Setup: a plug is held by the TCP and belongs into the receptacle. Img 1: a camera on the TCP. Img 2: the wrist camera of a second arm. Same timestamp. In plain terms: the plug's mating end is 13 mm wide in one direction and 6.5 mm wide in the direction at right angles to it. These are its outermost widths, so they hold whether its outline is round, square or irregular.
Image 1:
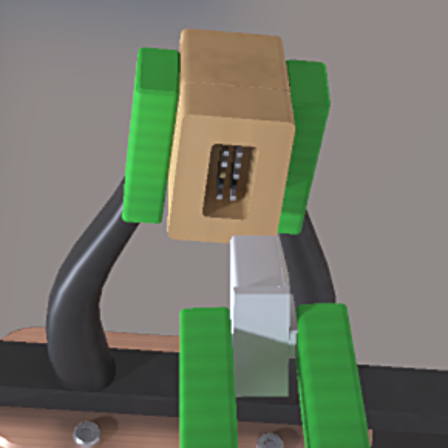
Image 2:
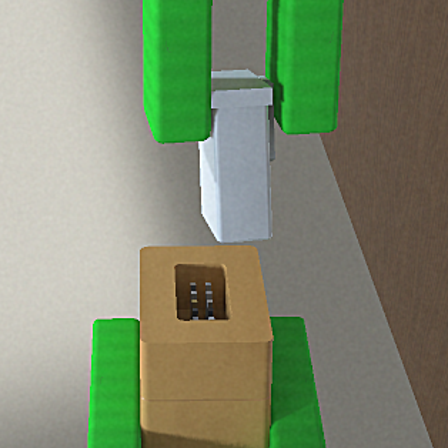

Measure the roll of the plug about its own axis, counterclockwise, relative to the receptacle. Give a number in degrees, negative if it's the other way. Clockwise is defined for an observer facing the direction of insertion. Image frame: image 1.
6
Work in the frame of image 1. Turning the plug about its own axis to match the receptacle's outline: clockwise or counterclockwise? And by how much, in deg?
clockwise, 6°
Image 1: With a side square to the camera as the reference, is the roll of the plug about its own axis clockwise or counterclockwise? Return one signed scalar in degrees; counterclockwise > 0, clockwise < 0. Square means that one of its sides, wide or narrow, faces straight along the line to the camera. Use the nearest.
-6
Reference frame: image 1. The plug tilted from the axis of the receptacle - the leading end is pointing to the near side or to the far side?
far side
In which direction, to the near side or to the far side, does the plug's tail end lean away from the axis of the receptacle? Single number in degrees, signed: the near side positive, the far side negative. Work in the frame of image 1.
14
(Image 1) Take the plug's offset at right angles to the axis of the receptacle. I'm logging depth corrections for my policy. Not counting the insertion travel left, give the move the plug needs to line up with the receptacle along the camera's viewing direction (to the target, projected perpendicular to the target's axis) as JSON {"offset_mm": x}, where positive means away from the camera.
{"offset_mm": -6.8}
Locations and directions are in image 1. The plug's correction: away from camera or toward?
Toward the camera.
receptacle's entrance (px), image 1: [230, 182]
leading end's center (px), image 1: [254, 277]
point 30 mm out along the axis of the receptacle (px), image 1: [239, 330]
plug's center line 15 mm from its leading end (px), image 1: [259, 333]
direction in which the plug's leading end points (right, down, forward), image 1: [-0.01, -0.26, 0.96]
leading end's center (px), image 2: [235, 226]
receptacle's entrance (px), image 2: [202, 290]
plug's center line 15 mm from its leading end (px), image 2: [231, 104]
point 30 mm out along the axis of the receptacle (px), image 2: [204, 76]
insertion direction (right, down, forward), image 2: [0.01, 0.94, 0.35]
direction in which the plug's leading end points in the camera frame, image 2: [0.04, 0.99, 0.12]
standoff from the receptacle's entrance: 12.9 mm
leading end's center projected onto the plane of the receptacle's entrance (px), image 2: [233, 318]
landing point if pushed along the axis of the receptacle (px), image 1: [249, 217]
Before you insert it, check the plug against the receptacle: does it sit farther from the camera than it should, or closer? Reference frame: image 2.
Closer
